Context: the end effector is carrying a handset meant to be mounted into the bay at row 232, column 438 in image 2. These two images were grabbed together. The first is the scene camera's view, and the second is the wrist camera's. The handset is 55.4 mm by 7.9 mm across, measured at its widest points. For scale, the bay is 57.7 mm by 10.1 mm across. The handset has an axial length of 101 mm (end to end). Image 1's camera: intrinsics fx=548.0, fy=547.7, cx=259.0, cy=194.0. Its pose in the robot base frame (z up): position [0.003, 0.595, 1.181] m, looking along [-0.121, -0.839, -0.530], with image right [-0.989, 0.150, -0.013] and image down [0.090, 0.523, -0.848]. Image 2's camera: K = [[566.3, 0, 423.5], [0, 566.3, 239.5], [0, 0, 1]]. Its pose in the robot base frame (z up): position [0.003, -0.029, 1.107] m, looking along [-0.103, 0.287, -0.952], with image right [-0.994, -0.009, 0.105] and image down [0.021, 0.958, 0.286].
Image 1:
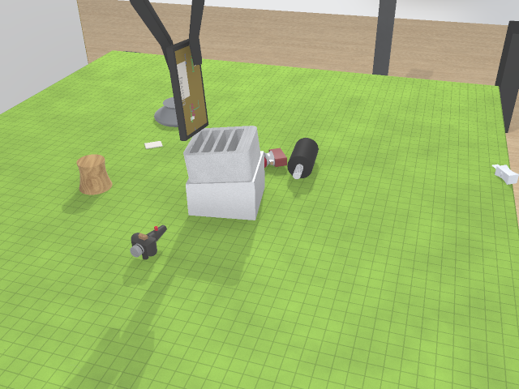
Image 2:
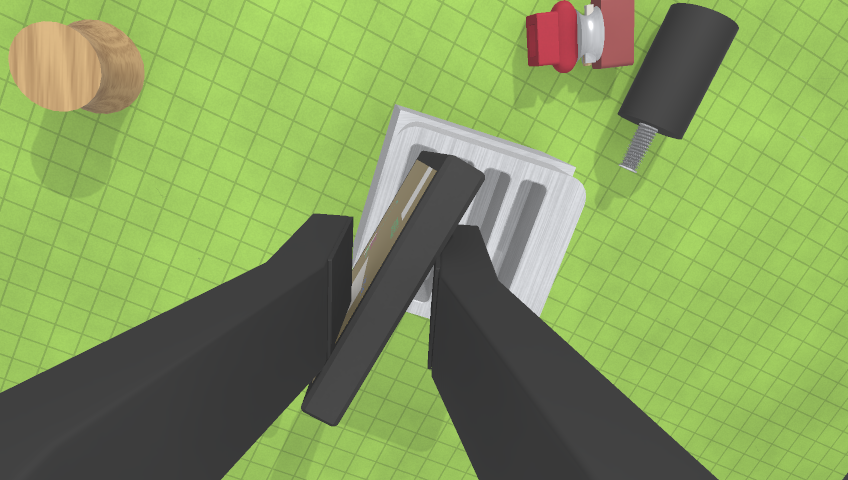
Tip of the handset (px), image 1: [195, 132]
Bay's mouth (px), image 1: [211, 140]
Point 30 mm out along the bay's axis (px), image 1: [206, 116]
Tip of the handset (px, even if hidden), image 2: [392, 222]
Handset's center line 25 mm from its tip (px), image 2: [392, 233]
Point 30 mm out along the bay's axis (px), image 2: [440, 254]
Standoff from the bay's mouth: 10.3 mm
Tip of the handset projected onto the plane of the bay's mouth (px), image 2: [393, 216]
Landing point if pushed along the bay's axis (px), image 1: [196, 141]
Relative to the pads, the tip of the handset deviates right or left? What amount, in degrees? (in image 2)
4.3° left
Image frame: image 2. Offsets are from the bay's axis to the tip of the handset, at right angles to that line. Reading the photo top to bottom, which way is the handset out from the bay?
Toward the top
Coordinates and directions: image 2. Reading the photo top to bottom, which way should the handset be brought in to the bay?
Toward the bottom
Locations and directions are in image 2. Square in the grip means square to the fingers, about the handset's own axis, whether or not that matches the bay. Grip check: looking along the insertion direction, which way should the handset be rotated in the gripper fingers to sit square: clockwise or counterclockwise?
Counterclockwise
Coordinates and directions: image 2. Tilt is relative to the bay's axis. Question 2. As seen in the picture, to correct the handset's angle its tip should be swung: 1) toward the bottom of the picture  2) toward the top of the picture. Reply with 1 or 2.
2
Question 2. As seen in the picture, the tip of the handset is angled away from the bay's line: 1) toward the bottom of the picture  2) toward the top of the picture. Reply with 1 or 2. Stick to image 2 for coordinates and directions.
1
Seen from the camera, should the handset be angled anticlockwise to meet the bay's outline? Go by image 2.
Yes
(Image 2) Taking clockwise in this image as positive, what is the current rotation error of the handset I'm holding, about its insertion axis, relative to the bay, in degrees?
+12.9°
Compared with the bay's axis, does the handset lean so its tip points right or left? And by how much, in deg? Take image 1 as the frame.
3.3° left
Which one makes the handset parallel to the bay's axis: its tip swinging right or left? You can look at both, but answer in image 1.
Right
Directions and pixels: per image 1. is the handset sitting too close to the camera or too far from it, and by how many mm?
too far from the camera, 6.3 mm
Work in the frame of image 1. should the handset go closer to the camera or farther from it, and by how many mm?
closer to the camera, 6.3 mm
